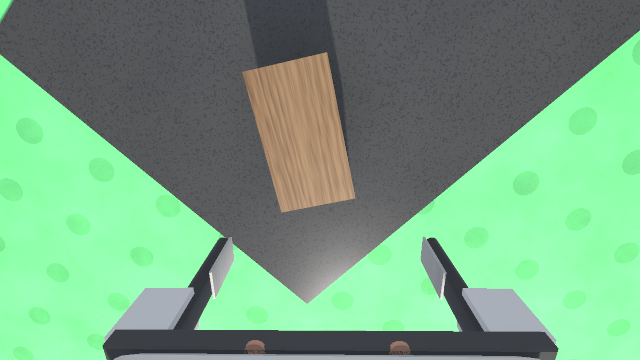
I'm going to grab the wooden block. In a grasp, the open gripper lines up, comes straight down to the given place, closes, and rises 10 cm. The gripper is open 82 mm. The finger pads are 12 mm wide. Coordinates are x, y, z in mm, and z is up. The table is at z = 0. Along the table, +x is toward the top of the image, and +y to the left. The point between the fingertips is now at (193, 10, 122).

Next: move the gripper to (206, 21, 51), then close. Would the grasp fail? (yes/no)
yes
